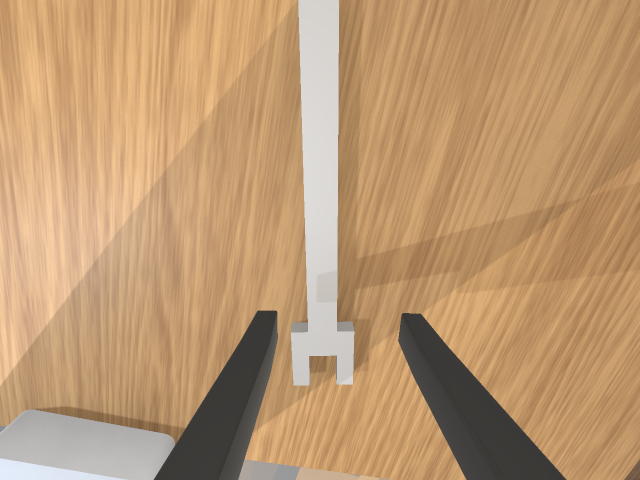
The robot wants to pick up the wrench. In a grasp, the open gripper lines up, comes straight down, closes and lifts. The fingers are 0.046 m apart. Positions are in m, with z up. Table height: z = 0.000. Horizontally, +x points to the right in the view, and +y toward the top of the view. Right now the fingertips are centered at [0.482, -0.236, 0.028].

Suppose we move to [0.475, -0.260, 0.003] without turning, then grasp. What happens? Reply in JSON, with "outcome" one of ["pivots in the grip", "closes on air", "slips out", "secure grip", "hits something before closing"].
{"outcome": "secure grip"}
